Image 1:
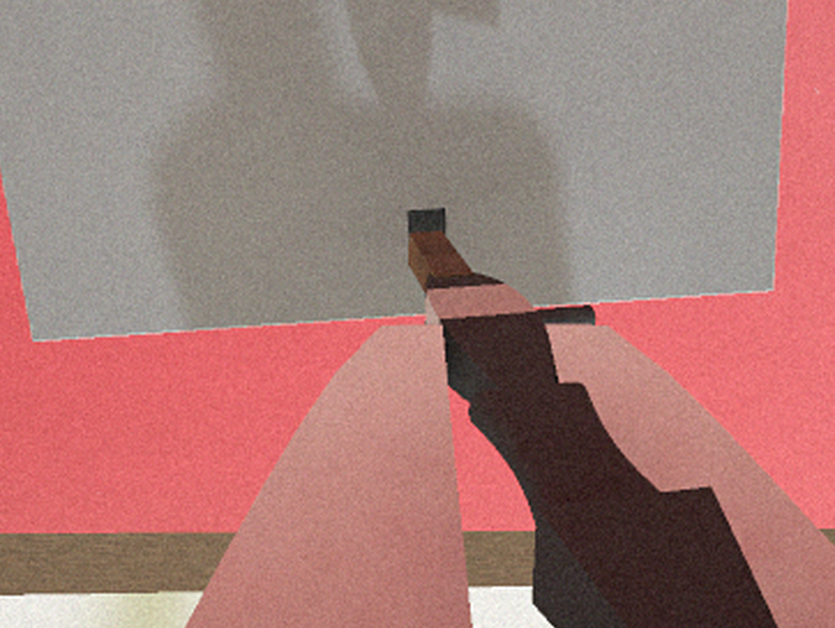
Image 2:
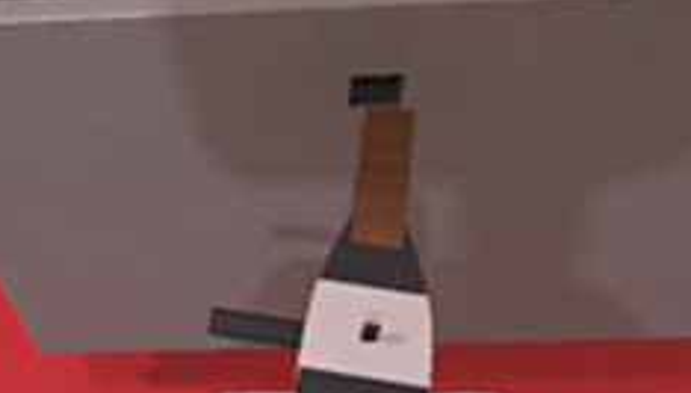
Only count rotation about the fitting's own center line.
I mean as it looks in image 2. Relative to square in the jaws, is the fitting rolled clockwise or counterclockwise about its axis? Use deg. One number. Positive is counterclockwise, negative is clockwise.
0
